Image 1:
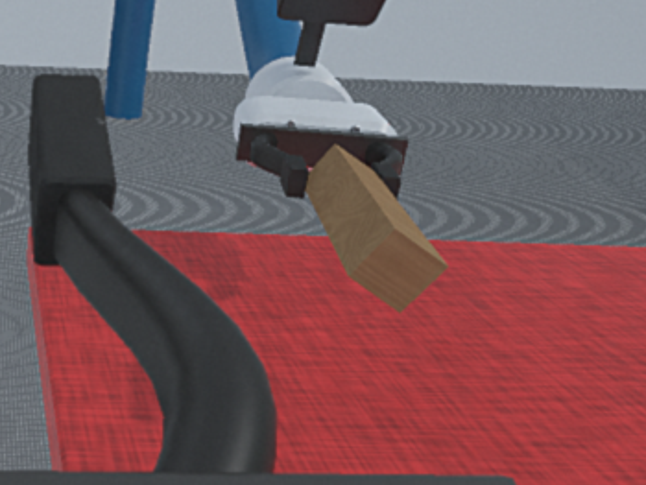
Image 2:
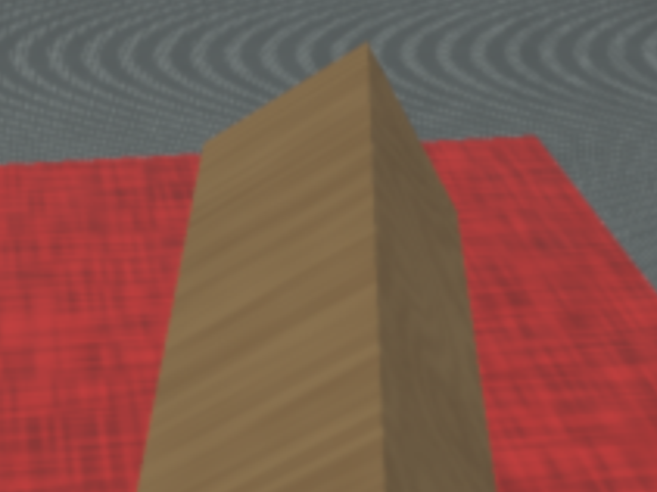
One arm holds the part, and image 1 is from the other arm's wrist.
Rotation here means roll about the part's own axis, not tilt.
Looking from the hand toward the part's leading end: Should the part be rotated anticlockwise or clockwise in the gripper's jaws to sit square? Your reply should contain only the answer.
clockwise
